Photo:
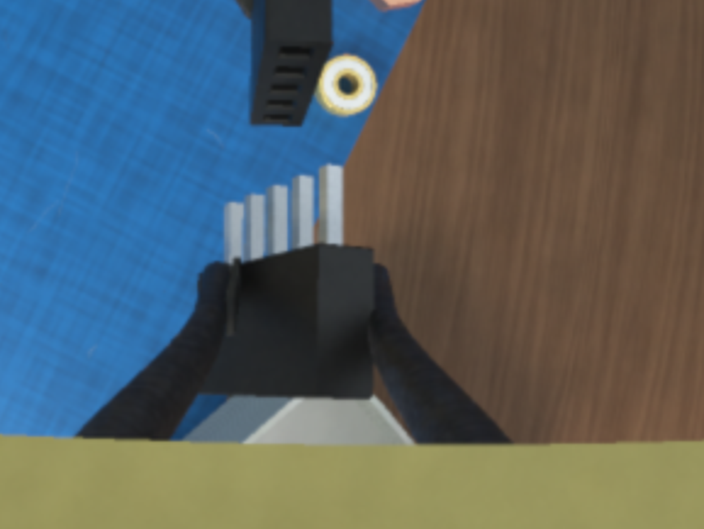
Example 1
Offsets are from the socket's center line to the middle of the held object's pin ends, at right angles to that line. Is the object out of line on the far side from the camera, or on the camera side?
On the far side from the camera, 7.9 mm.

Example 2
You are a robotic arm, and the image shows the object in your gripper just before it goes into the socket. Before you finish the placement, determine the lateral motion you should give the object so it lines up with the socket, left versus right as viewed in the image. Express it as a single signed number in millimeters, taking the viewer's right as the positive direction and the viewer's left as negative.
+1.1 mm
